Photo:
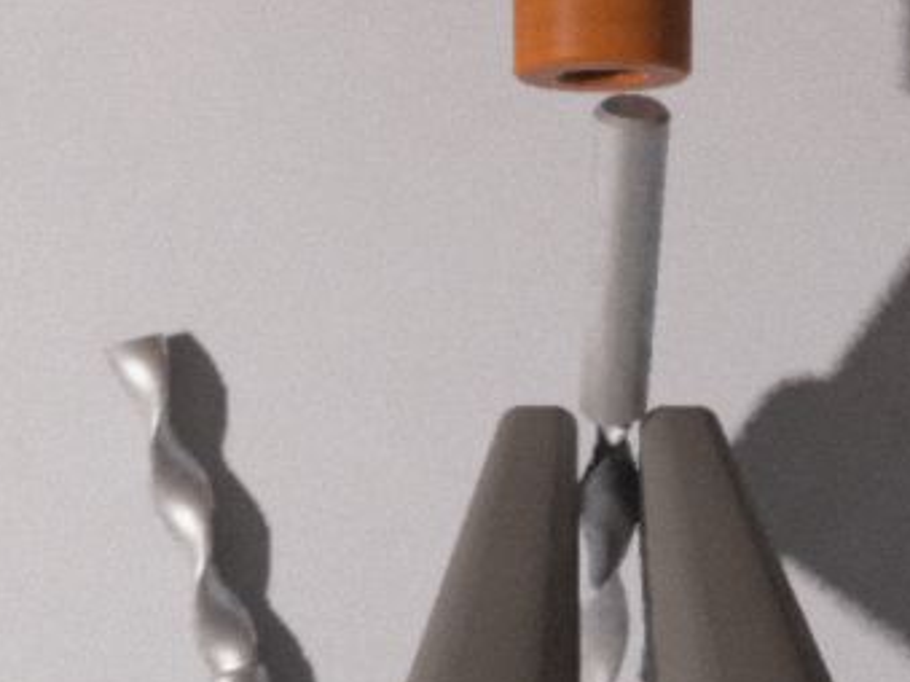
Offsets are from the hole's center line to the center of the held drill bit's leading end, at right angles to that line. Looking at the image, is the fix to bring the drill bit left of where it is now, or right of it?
The fix is to bring it left.
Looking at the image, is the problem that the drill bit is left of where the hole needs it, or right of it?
It's right of it.
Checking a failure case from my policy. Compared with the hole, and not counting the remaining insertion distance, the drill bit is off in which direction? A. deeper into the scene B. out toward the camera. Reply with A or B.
B
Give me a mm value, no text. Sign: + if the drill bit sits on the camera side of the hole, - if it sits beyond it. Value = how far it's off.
1.9
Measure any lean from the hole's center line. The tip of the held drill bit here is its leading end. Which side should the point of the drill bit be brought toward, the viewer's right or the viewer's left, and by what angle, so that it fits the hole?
The viewer's left, 3.2°
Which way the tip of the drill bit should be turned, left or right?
It should be turned to the left.
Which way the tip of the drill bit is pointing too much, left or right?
It points too much to the right.
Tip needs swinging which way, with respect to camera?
Away from the camera.
